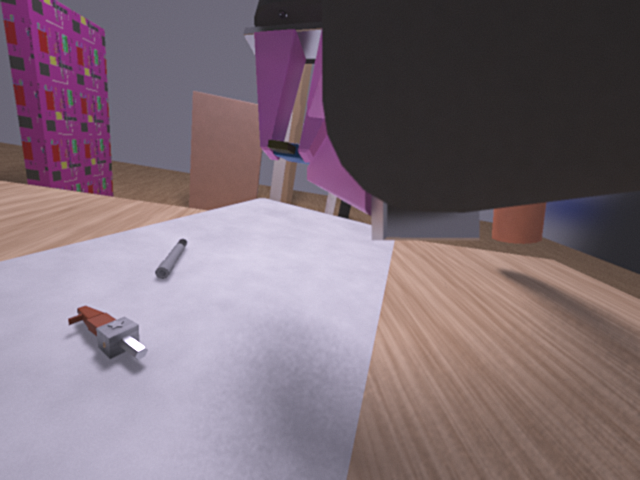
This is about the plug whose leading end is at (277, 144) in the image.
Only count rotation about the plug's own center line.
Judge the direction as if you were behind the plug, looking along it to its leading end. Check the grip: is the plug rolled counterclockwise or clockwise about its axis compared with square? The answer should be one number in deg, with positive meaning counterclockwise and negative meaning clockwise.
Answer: 4
